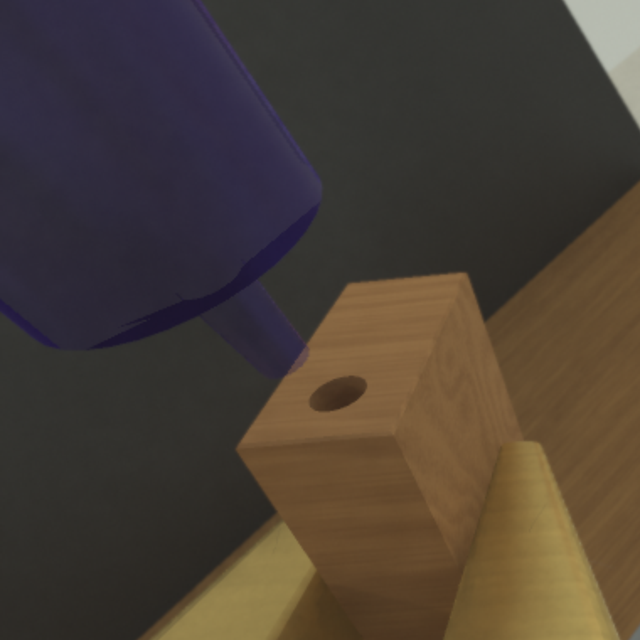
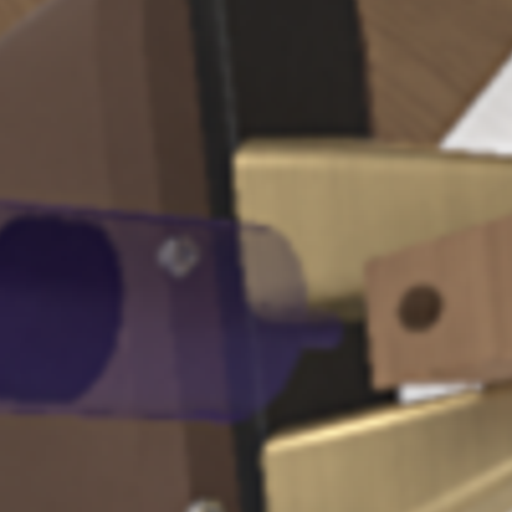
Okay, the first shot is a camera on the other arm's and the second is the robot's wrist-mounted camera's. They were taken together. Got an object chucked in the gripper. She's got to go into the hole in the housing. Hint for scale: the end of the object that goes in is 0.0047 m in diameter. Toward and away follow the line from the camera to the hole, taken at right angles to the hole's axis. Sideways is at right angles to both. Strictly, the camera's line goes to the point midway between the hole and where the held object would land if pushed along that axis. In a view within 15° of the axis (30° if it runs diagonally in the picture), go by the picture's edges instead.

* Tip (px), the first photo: (285, 360)
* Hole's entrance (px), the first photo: (338, 393)
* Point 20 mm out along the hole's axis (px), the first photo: (228, 184)
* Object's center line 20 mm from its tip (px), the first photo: (80, 132)
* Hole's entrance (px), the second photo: (419, 308)
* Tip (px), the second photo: (328, 330)
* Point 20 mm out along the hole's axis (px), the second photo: (294, 306)
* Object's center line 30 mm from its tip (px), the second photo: (85, 314)
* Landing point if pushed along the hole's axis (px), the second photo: (374, 330)
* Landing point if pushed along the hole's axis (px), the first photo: (326, 432)
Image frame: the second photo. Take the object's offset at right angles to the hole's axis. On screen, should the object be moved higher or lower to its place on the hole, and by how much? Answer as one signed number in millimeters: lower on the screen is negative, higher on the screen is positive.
+2.3 mm
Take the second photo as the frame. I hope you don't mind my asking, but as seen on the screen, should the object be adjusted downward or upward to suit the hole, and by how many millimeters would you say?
Upward, 2.3 mm
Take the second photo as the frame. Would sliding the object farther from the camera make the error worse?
Yes
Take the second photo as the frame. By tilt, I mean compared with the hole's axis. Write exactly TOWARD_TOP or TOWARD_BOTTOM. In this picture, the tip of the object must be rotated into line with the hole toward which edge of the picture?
TOWARD_TOP
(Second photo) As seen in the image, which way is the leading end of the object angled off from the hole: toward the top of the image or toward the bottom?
bottom
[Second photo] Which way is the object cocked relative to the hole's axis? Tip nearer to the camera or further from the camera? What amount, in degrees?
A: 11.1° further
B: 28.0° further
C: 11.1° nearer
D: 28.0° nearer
C
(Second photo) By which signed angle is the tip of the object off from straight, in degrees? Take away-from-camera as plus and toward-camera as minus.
-11.1°
